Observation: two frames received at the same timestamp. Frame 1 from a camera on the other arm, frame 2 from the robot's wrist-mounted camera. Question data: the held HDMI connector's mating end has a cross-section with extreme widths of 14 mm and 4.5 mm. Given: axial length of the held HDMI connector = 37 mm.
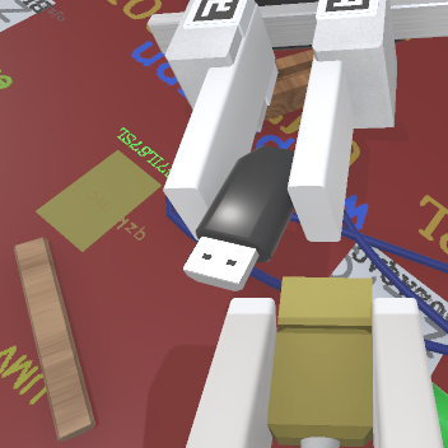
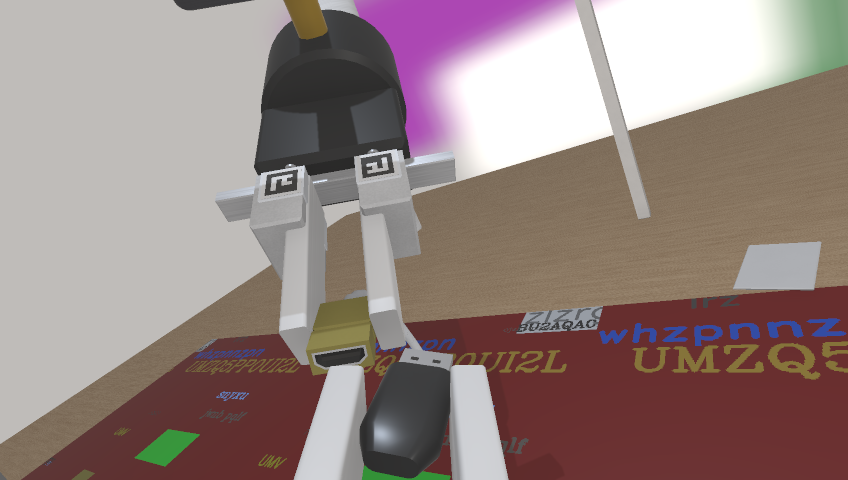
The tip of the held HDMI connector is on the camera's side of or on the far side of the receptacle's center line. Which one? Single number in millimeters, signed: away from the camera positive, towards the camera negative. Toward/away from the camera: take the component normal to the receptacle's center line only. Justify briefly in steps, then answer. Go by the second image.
The second image: leading end at (429, 357), receptacle at (340, 357)
The first image: leading end at (213, 281), receptacle at (328, 287)
Let g be the gap along the axis, d the offset away from the second image's camera, and s the offset to the right in the second image
s ≈ 25.4 mm
In the second image it looks -3.6 mm out along the axis: 0.58 g + 0.8 d - 0.13 s = -3.6
In the first image it looks 0.0 mm out along the axis: 0.9 g - 0.42 d - 0.11 s = 0.0
Solving: g = 2.2 mm, d = -2.0 mm
Final answer: -2.0

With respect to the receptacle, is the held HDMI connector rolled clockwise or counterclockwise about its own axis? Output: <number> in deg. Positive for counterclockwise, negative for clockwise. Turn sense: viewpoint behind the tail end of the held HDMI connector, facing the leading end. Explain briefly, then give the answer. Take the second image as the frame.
Across its leading end, its midline runs from (405, 353) to (453, 360)
Matched to the receptacle, that would run from (405, 356) to (452, 357)
So it's rolled about 8° clockwise
Final answer: -8

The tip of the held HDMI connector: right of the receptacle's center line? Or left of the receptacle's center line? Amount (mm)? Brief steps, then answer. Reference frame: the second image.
Leading end at (429, 357), receptacle at (340, 357)
Gap along the axis ≈ 2.3 mm
Pushed straight in, it lands at (428, 352)
Its miss has a component of 87.7 px right
Scale that way ≈ 3.46 px/mm
Offset = 87.7 / 3.46 = 25.3 mm
Final answer: right, 25.3 mm

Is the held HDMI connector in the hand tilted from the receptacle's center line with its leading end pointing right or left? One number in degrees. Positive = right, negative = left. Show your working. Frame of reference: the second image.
Leading end at (429, 357)
30 mm back along its center line: (399, 438)
If it were straight, that would be at (439, 437)
The difference has a component of 39.2 px left
At about 4.44 px/mm, that's 39.2 / 4.44 = 8.8 mm
Its tail end leans asin(8.8 / 30) = 17° that way, so its leading end points right
Final answer: 17

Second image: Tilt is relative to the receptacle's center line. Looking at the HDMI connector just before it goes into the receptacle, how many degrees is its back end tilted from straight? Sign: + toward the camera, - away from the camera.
-3°
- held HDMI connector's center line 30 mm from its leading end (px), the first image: (269, 176)
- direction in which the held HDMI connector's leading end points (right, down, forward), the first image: [-0.32, 0.73, -0.61]
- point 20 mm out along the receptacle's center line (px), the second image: (331, 406)
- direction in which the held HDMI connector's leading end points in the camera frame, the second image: [0.23, -0.38, 0.90]
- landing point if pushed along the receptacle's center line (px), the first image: (211, 291)
